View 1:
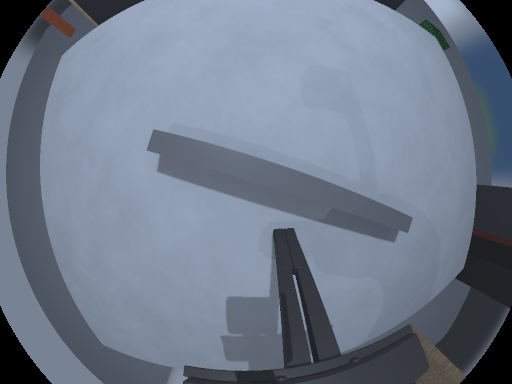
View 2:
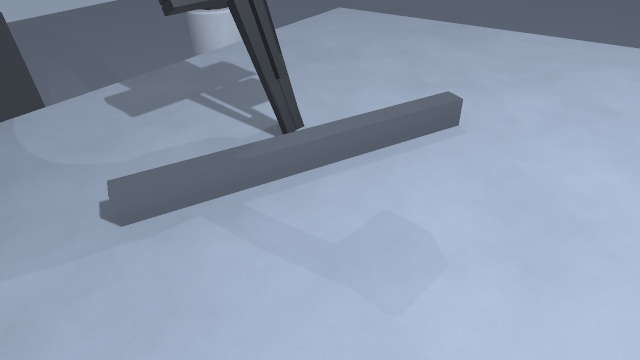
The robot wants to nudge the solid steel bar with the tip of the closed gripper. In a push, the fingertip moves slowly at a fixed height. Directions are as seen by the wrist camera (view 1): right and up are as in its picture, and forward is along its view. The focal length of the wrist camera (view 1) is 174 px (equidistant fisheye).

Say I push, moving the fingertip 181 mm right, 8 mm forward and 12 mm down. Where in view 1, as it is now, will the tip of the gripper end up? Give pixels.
[418, 227]

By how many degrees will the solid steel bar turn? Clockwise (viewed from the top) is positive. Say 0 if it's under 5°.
0

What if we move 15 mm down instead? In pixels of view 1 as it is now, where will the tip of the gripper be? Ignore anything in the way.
[282, 248]

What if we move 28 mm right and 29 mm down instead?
[313, 262]
